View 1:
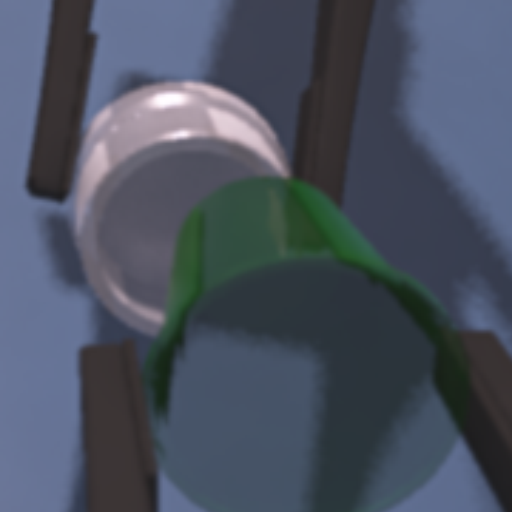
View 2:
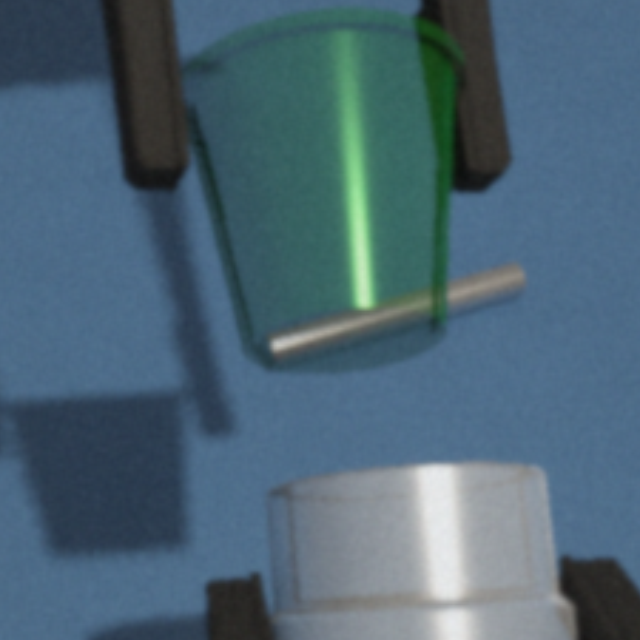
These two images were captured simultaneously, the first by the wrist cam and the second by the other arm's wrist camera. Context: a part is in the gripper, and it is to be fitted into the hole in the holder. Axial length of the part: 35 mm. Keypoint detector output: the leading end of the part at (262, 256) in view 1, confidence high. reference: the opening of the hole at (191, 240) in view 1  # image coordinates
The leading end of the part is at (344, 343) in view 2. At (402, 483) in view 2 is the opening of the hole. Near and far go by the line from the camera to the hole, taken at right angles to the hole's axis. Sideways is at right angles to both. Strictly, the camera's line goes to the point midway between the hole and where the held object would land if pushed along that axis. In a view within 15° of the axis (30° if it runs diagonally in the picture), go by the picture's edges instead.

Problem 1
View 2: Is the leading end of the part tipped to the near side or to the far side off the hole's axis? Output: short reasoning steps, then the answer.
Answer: Leading end at (344, 343)
30 mm back along its center line: (320, 126)
If it were straight, that would be at (324, 115)
The difference has a component of 8.9 px to the far side
At about 2.91 px/mm, that's 8.9 / 2.91 = 3.1 mm
Its rear end leans asin(3.1 / 30) = 6° that way, so its leading end points to the near side
=> near side

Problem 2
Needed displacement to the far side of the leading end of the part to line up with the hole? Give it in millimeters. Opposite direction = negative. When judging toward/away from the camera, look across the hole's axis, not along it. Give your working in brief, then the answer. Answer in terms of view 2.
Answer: View 2: leading end at (344, 343), hole at (402, 483)
View 1: leading end at (262, 256), hole at (191, 240)
Let g be the gap along the axis, d the offset away from view 2's camera, and s the offset to the right in view 2
s ≈ -5.6 mm
In view 2 it looks 17.7 mm out along the axis: 0.99 g - 0.11 d = 17.7
In view 1 it looks 4.9 mm out along the axis: 0.39 g + 0.71 d - 0.59 s = 4.9
Solving: g = 17.1 mm, d = -7.1 mm
=> 7.1

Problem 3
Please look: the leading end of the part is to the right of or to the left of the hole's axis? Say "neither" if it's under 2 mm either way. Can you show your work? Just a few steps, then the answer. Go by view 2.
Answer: Leading end at (344, 343), hole at (402, 483)
Gap along the axis ≈ 17.0 mm
Pushed straight in, it lands at (355, 479)
Its miss has a component of 46.0 px left
Scale that way ≈ 8.2 px/mm
Offset = 46.0 / 8.2 = 5.6 mm
=> left
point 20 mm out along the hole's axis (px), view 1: (207, 294)
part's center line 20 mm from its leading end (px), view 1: (284, 332)
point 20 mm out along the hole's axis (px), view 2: (388, 328)
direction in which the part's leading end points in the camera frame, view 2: [0.06, 0.95, -0.30]
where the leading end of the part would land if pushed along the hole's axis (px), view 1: (243, 213)
